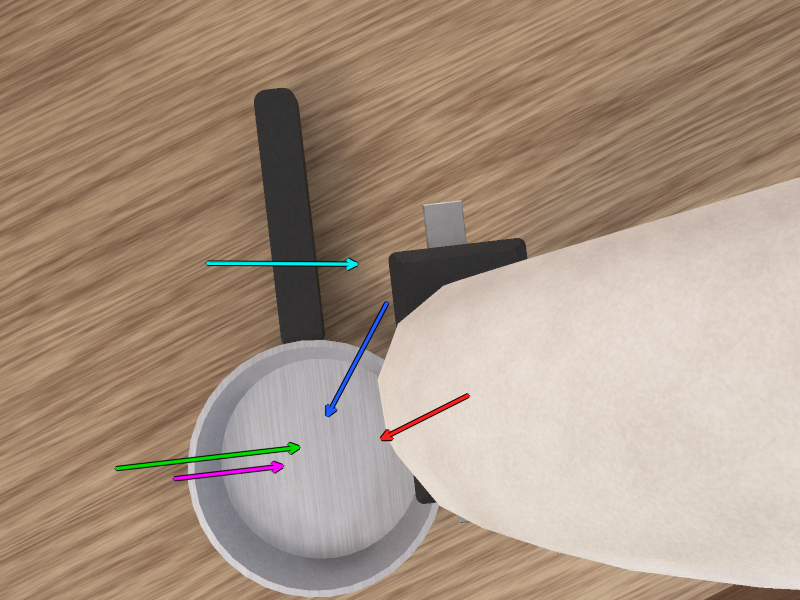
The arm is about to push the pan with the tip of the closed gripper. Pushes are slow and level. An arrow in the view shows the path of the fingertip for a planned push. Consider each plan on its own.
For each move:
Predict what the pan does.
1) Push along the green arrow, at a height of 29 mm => It slides along with almost no turn.
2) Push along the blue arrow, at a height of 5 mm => It slides along with almost no turn.
